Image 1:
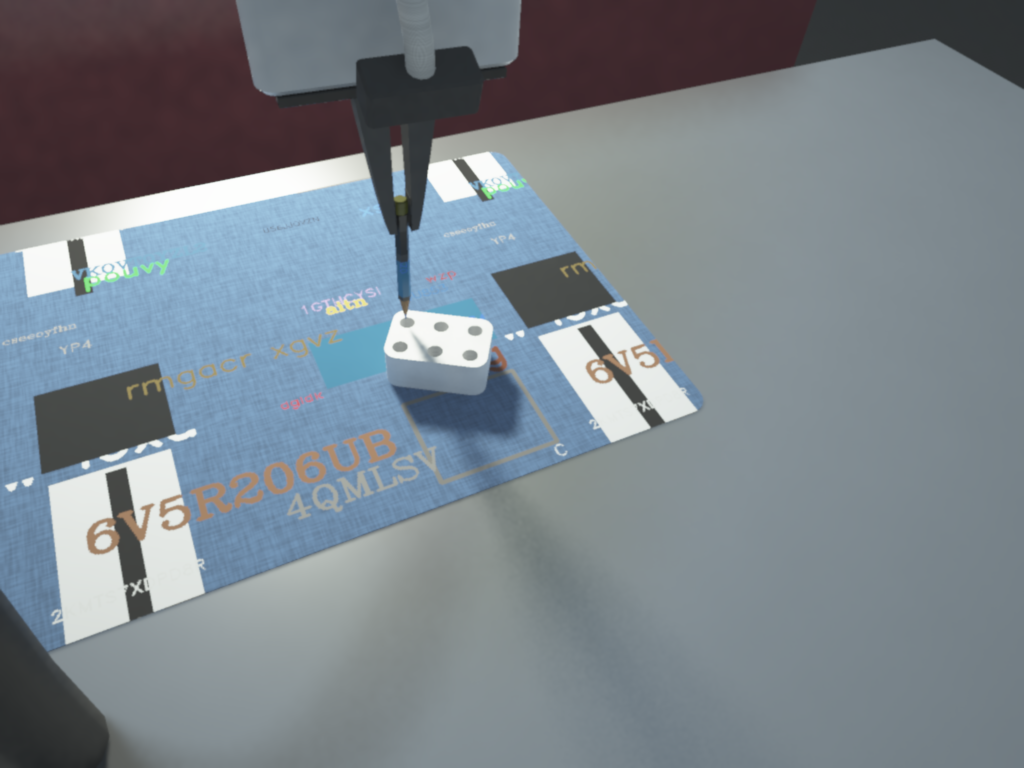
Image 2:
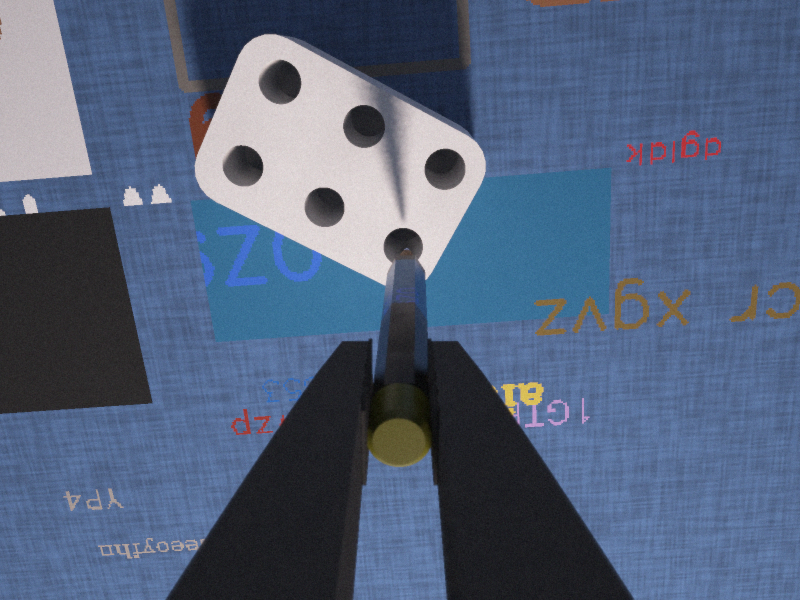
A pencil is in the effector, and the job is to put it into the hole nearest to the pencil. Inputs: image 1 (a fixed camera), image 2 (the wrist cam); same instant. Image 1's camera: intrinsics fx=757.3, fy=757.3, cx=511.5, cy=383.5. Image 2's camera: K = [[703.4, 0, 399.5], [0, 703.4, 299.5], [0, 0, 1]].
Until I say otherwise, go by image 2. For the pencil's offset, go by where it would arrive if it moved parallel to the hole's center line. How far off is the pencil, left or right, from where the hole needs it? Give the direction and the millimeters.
1.1 mm right

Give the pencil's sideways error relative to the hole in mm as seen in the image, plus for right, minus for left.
+1.1 mm

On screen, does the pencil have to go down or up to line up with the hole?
Down
